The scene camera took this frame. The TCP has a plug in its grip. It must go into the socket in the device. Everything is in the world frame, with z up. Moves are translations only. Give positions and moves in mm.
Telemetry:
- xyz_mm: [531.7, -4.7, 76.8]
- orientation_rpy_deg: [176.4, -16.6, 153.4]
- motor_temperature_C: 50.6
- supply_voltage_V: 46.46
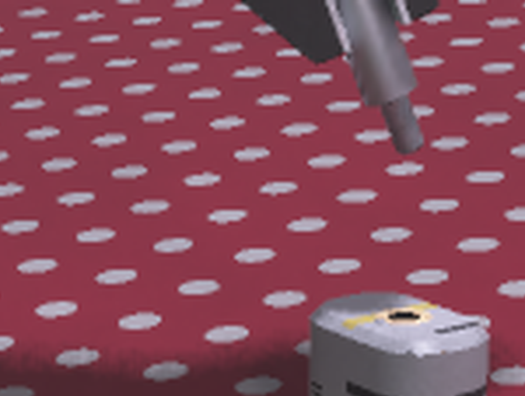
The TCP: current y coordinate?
-4.7 mm

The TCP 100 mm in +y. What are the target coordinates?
[531.7, 95.3, 76.8]
